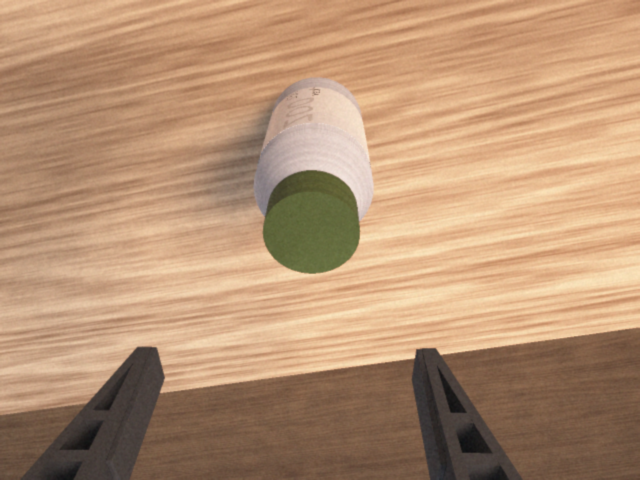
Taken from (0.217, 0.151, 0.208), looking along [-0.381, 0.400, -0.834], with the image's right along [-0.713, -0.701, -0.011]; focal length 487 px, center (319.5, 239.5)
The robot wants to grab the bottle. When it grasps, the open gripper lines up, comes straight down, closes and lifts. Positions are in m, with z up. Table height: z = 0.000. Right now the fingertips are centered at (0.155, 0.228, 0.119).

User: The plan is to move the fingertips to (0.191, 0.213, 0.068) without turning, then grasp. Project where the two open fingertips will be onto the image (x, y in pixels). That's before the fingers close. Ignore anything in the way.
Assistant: (138, 157) and (353, 158)

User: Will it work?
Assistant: No

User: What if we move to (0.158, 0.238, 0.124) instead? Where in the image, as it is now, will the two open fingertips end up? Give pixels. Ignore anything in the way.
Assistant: (125, 388) and (380, 390)

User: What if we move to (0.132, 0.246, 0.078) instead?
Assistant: (216, 331) and (399, 332)

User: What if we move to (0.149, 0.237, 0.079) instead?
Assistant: (192, 294) and (386, 295)
